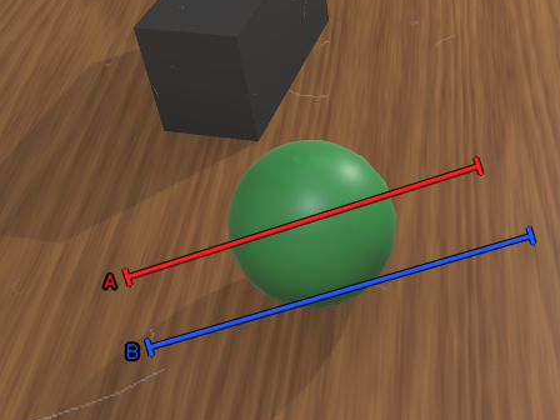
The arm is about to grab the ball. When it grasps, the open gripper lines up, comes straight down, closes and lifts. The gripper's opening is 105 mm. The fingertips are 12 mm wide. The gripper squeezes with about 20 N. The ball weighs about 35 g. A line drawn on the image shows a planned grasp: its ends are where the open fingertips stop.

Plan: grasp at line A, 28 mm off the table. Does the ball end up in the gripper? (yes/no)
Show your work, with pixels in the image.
Open fingertips: [127, 277] and [478, 166]
Way in: clear.
The fingers overlap it by 20 mm from their tips.
Width at the pads: 46 mm
Once gripped, the pads press on it about 10° from head-on.
Weight: about 35 g
Center of mass: [312, 225], 3 mm horizontally from the middle of where it's gripped
The pads can hold that.
Answer: yes
